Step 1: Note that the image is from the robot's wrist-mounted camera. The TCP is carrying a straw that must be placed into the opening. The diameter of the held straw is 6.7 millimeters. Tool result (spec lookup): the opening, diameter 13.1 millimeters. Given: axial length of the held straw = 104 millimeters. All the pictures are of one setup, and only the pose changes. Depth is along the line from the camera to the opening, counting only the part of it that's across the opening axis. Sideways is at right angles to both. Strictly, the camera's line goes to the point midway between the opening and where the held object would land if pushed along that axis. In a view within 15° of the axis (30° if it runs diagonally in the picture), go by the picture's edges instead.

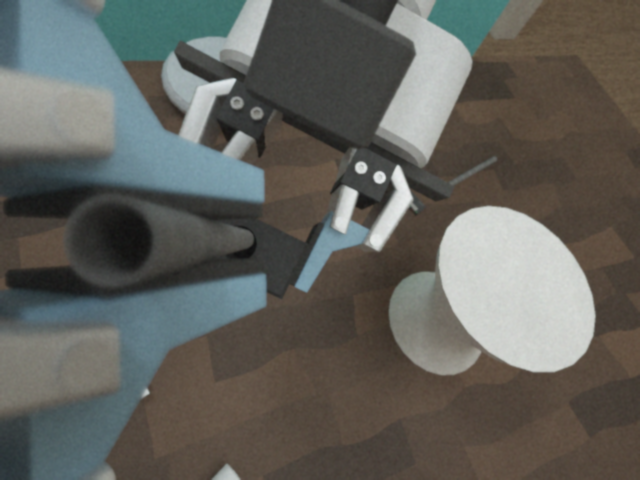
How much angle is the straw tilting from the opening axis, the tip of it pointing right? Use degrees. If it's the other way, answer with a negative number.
0
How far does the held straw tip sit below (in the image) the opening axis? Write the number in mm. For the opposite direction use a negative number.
-1.5
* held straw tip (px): [244, 239]
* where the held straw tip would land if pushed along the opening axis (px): [244, 239]

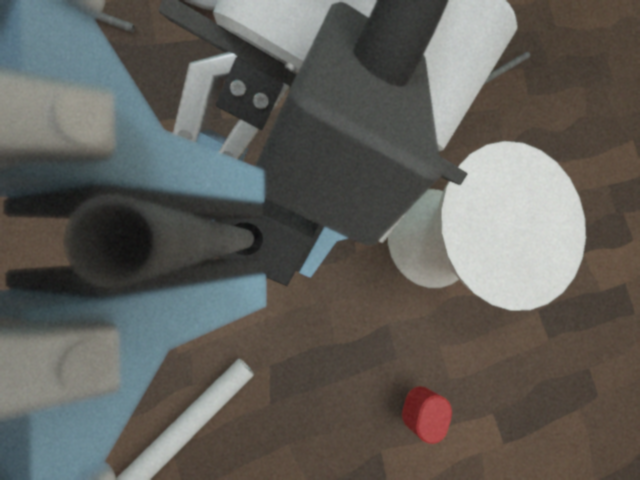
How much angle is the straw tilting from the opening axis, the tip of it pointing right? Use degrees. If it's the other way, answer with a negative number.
5
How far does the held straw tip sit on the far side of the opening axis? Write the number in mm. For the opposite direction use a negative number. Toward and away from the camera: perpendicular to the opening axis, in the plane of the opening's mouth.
-1.6
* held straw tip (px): [244, 238]
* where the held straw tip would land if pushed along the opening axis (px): [244, 234]

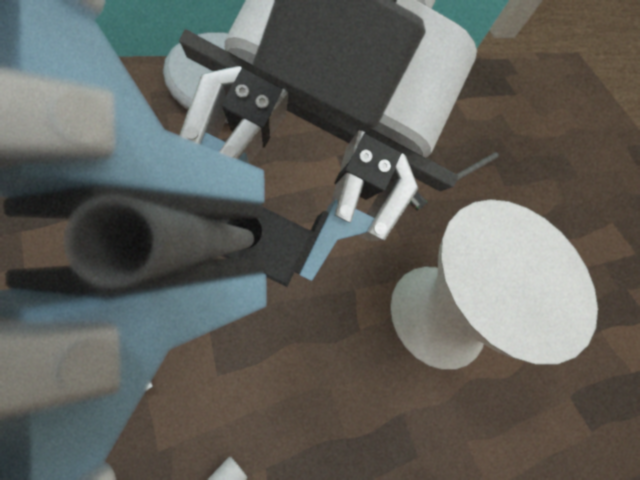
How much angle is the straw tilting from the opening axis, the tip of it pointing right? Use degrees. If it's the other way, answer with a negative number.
0
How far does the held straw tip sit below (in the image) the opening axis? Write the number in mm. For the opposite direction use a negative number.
2.8
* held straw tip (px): [244, 238]
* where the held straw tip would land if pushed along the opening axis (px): [244, 238]

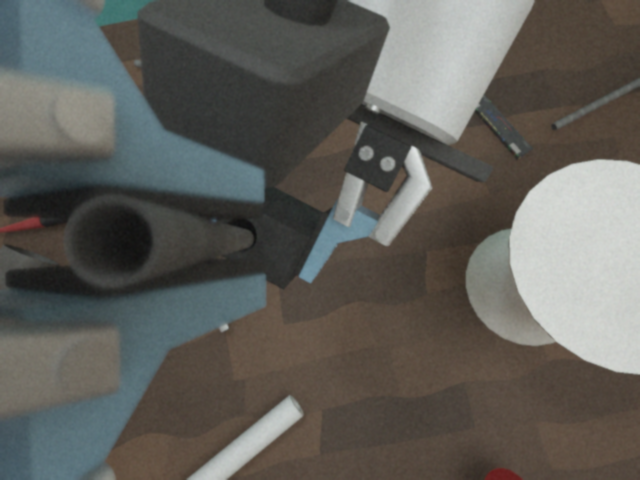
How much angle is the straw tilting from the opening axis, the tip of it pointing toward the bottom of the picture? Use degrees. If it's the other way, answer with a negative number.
3
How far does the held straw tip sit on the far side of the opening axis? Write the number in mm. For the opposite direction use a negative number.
-2.7
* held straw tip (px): [244, 238]
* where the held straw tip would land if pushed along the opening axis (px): [248, 236]

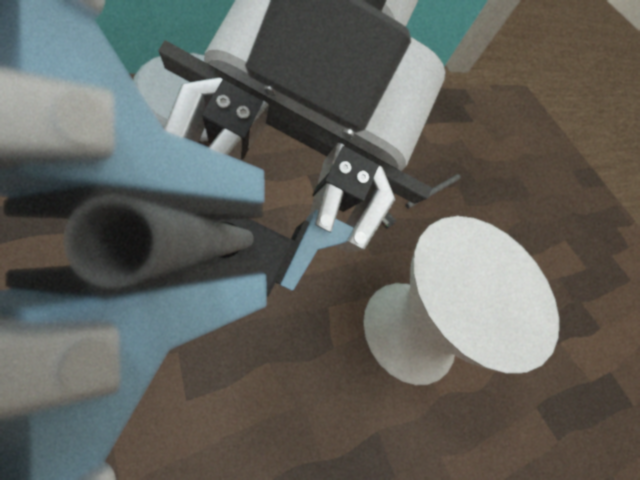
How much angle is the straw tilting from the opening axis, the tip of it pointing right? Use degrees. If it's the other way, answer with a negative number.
5
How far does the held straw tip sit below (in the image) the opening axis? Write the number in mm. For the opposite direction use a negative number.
-0.4
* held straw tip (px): [244, 238]
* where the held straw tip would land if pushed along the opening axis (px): [244, 239]

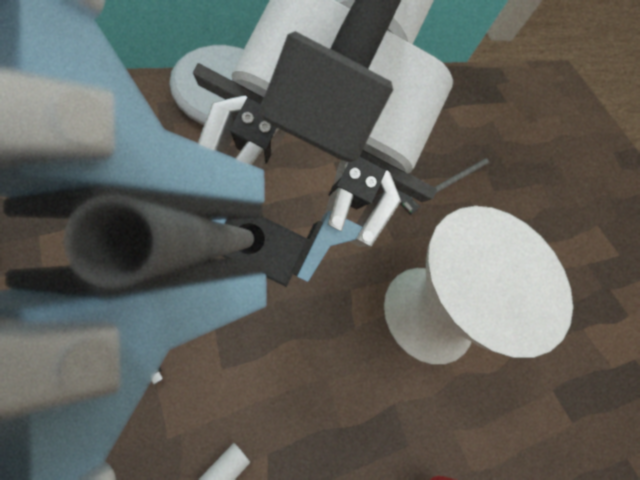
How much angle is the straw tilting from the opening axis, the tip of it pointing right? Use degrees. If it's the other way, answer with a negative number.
0
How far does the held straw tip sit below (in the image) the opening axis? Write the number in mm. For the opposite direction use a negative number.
0.0
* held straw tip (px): [244, 238]
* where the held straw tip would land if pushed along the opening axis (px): [249, 238]

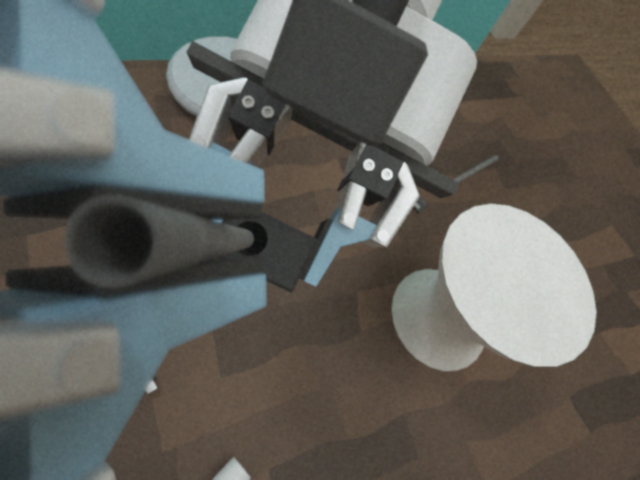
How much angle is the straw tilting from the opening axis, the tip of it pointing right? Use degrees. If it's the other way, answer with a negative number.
0
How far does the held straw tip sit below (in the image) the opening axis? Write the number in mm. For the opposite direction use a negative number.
0.1
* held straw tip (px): [244, 238]
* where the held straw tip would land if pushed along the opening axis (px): [245, 238]

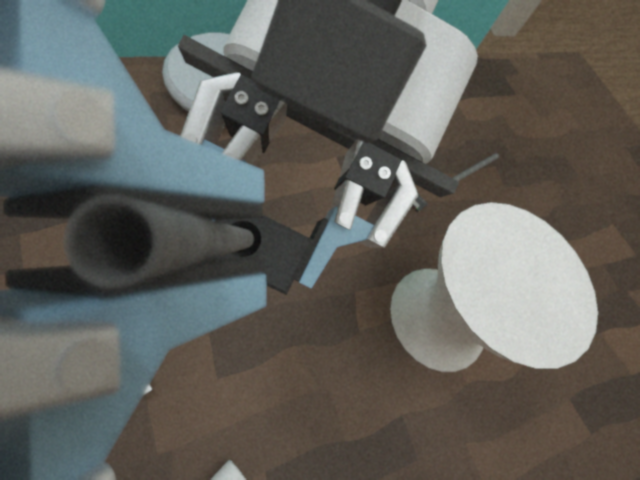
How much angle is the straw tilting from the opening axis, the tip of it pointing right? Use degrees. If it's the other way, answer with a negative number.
0
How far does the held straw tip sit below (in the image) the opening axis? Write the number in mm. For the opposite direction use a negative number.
0.0
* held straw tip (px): [244, 238]
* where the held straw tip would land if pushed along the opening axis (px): [244, 238]
